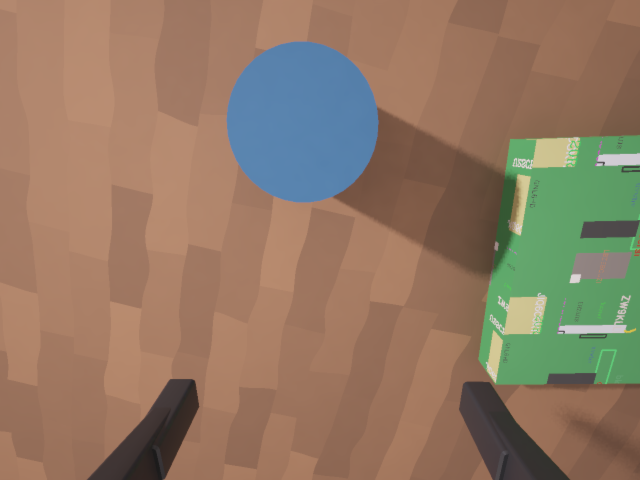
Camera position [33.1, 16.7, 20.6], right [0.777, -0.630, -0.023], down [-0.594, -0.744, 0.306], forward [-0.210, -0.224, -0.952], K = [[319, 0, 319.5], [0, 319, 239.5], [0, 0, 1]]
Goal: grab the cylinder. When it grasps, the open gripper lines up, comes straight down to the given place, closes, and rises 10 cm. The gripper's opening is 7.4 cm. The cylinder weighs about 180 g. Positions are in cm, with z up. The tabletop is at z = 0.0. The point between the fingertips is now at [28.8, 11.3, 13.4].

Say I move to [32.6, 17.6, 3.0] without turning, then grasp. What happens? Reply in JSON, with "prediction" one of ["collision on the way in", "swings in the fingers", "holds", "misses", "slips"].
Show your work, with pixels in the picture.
Open fingertips: [239, 131] and [381, 130]
Their height above the table: 3.0 cm
Way in: clear.
The fingers overlap it by 4.5 cm from their tips.
Width at the pads: 5.8 cm
Once gripped, the pads press on it head-on.
Weight: about 180 g
Center of mass: [307, 129], 0.1 cm horizontally from the middle of where it's gripped
The pads can hold that.
Answer: {"prediction": "holds"}

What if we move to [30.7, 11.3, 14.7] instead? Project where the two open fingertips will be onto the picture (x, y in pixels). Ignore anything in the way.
[231, 397] and [554, 400]

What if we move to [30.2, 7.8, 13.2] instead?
[316, 440] and [563, 443]

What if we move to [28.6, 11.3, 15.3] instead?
[161, 459] and [487, 464]
